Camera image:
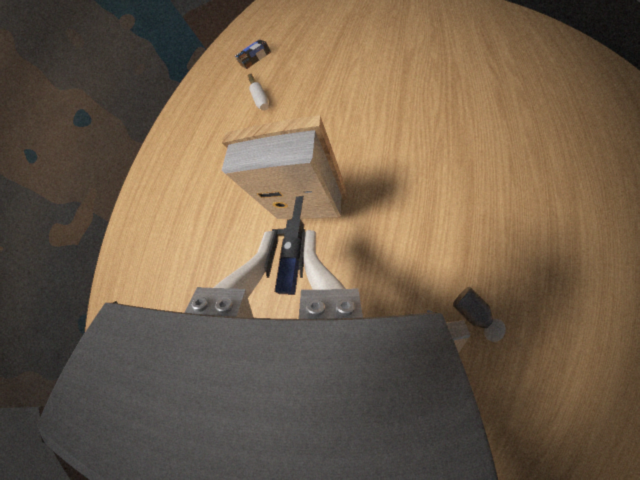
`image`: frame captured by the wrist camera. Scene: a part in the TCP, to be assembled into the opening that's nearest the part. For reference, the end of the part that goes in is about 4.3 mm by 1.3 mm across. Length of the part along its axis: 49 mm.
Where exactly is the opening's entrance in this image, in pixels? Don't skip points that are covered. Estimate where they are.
(307, 192)

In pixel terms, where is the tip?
(300, 196)

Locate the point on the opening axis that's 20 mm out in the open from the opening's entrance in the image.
(304, 229)

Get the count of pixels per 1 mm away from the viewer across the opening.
0.9

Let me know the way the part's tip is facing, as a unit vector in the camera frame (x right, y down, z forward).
[0.10, -0.90, 0.42]

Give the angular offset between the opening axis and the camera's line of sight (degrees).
64°

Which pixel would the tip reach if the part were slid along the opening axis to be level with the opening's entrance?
(300, 192)

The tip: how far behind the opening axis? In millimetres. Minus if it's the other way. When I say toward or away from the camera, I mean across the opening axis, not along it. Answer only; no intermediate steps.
1.2

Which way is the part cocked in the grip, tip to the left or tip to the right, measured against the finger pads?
right

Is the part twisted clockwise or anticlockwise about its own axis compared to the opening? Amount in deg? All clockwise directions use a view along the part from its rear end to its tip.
Can't tell exactly from this view: probably between 5° clockwise and 49° anticlockwise. A closer look or another angle would help.

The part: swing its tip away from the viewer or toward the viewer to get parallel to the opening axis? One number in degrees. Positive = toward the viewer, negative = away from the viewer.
10

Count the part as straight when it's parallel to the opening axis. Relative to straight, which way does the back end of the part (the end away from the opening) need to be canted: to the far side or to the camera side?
Far side

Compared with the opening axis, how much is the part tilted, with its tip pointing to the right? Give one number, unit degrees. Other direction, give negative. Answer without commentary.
3

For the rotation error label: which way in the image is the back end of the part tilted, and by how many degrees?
Left, 3°
